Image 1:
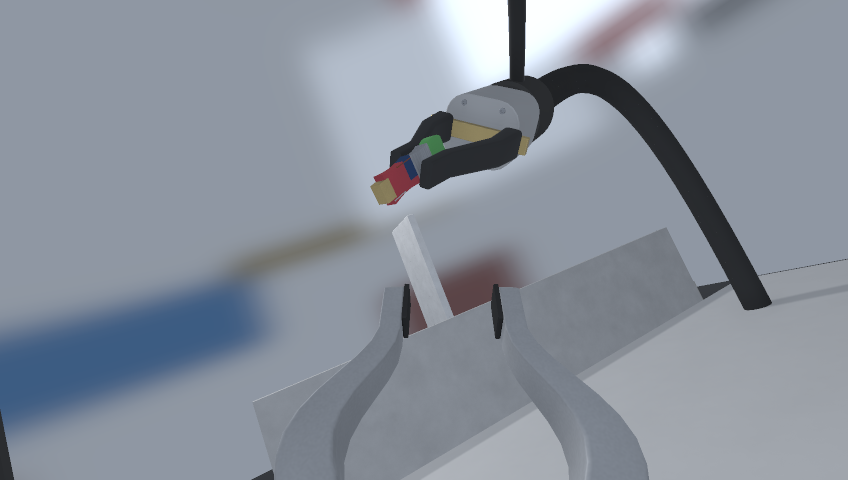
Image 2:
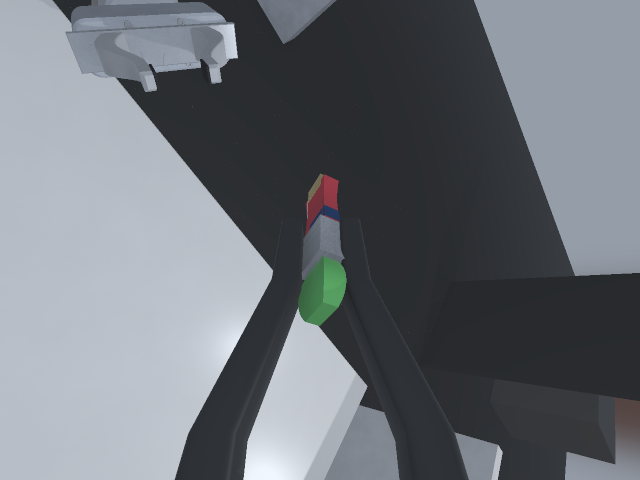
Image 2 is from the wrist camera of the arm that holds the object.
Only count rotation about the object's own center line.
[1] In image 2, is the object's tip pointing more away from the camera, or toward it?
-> away
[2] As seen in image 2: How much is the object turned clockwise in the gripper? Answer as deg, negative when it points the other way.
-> 28
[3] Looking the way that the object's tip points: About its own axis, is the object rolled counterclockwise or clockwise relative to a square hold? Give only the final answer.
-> clockwise
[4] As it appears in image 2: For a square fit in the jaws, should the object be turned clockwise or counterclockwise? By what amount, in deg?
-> counterclockwise, 28°
